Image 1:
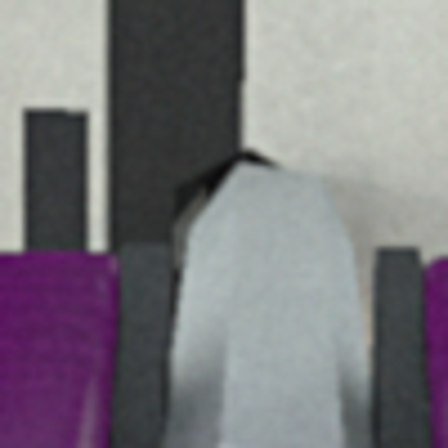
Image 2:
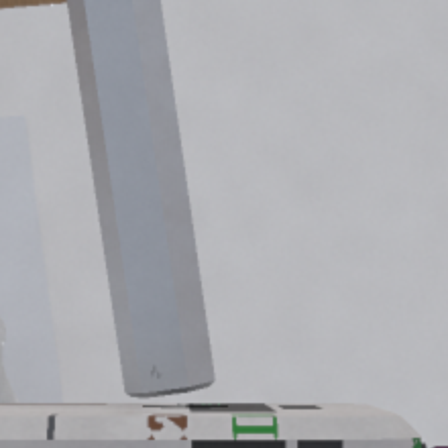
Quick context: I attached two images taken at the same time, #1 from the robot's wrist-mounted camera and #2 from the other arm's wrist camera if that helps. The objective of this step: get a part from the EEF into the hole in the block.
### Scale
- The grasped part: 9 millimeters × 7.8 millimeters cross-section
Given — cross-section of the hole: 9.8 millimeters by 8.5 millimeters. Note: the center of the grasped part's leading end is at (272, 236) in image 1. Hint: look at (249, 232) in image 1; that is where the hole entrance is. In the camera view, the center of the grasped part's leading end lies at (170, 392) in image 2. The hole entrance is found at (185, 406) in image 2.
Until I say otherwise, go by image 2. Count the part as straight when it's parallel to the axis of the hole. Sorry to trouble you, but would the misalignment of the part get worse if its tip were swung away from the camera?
Yes

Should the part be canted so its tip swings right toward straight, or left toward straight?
Left

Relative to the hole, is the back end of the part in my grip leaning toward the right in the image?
No

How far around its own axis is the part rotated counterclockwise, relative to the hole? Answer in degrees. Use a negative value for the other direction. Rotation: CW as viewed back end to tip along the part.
23

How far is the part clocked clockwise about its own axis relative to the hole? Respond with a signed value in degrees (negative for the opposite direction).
-23

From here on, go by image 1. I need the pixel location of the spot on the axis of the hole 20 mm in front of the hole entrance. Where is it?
(189, 316)

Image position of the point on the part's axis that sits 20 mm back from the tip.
(271, 304)

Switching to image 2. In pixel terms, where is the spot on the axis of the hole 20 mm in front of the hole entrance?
(185, 201)

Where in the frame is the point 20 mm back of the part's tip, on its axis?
(141, 188)

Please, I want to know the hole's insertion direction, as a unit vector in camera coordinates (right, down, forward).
[0.00, 1.00, 0.04]

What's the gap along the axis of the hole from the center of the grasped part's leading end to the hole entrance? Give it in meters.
0.001 m

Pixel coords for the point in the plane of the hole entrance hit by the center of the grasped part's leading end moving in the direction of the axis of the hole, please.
(170, 406)

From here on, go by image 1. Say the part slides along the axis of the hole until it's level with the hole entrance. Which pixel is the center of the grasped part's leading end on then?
(275, 231)
